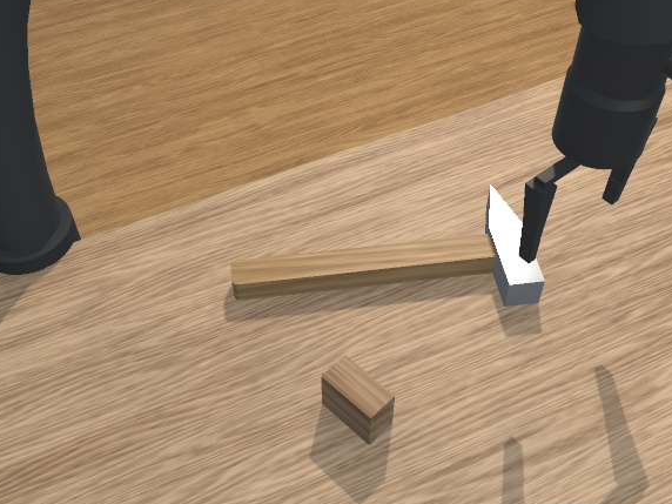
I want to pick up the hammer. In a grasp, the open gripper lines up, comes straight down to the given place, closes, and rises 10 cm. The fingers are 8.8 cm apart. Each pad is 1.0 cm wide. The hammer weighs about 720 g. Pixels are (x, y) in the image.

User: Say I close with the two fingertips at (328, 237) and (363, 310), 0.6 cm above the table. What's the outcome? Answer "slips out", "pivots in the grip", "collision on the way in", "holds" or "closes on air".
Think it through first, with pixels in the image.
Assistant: Way in: clear.
The fingers overlap it by 1.6 cm from their tips.
Width at the pads: 2.8 cm
Once gripped, the pads press on it about 10° from head-on.
Weight: about 720 g
Center of mass: (492, 253), 12.9 cm horizontally from the middle of where it's gripped
That's more twist than the pads can resist.
Answer: pivots in the grip
